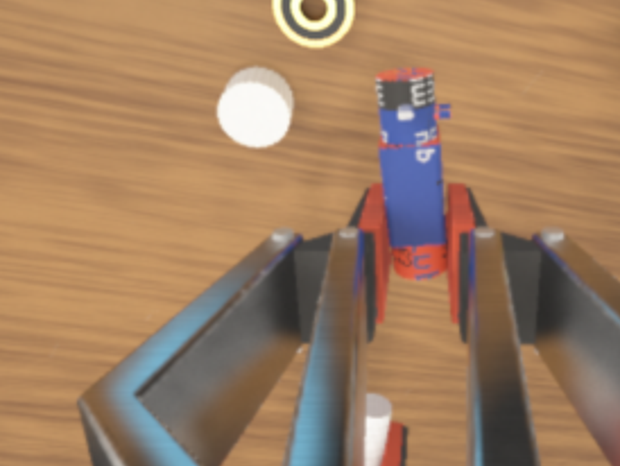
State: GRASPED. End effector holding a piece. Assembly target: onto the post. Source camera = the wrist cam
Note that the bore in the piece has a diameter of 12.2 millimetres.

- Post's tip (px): (373, 405)
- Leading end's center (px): (421, 265)
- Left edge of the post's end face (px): (355, 402)
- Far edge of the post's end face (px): (376, 394)
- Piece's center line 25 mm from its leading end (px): (414, 188)
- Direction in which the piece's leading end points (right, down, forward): [0.09, 0.90, 0.42]
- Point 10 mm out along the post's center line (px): (378, 378)
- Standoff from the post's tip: 44.5 mm
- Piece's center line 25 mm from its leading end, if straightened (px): (436, 185)
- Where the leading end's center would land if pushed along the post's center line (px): (396, 390)
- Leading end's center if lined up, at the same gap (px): (397, 275)
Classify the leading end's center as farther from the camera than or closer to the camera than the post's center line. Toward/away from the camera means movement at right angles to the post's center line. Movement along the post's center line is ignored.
Farther
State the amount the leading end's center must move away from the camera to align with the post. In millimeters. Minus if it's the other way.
-9.8
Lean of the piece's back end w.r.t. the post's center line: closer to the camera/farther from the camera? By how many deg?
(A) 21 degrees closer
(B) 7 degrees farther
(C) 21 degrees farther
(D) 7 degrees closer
D
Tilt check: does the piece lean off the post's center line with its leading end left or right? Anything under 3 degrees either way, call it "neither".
Right
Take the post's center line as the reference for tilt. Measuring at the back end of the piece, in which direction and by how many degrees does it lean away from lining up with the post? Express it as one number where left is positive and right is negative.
+14°
